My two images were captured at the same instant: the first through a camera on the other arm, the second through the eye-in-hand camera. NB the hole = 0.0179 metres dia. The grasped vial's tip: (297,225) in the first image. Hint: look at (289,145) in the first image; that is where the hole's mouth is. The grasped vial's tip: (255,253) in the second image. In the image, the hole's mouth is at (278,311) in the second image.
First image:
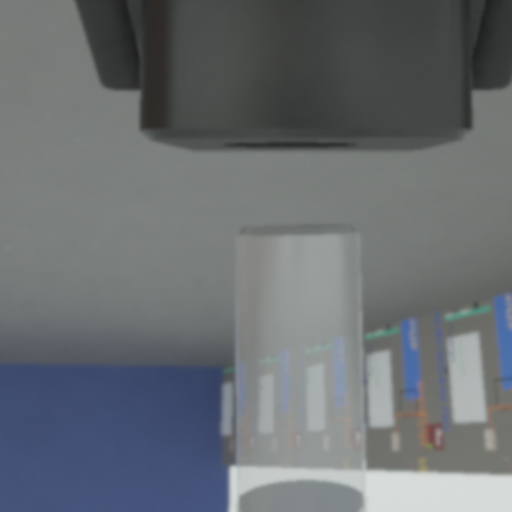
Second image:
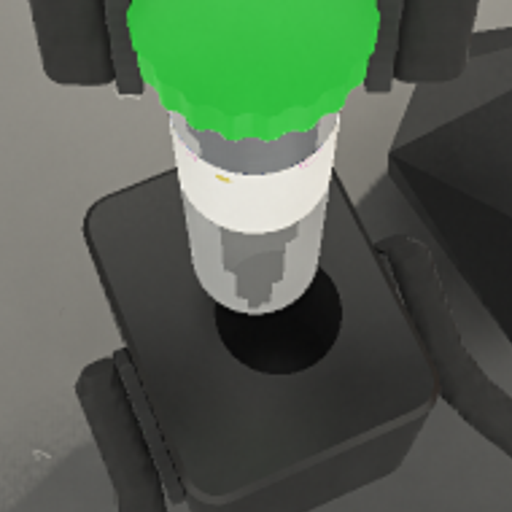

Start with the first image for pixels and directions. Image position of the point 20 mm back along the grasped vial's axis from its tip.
(299,378)
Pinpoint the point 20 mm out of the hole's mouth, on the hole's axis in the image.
(289,300)
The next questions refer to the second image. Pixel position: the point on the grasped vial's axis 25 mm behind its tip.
(254,190)
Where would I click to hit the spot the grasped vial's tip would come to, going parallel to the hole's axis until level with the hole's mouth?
(255,278)
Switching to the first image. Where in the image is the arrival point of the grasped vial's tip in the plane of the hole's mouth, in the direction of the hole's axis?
(297,146)
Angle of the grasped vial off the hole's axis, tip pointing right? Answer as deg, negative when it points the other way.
-0.8
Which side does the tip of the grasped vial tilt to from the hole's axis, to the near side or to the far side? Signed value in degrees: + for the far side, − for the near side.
1.8
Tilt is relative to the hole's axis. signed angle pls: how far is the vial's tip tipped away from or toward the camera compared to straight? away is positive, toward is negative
+1.8°
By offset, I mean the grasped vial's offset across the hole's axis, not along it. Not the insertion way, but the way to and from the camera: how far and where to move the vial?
5.6 mm closer to the camera
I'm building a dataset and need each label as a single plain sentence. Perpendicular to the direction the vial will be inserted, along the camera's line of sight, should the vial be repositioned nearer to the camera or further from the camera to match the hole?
It should be repositioned nearer to the camera.
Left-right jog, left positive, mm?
1.1 mm
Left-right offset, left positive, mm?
-1.1 mm
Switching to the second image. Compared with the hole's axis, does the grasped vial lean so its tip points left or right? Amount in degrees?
0.0 degrees
